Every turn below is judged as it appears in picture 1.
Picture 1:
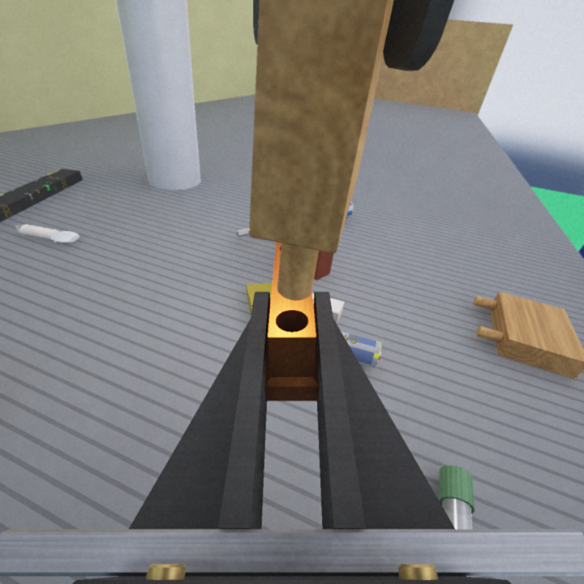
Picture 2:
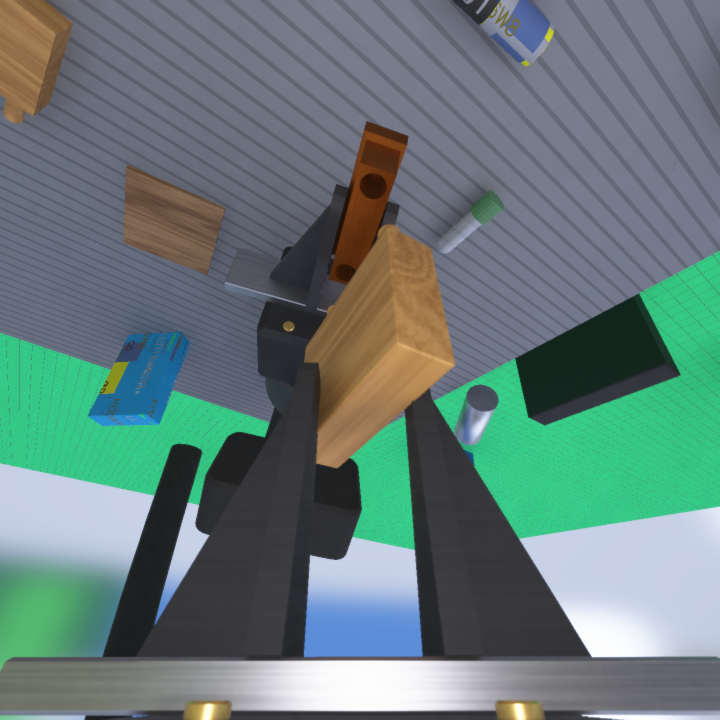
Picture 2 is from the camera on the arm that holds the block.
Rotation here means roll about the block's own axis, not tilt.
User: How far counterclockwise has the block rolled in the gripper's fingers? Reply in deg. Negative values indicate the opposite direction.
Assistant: -29
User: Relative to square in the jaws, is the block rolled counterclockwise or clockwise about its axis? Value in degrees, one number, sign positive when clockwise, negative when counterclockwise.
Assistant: +29
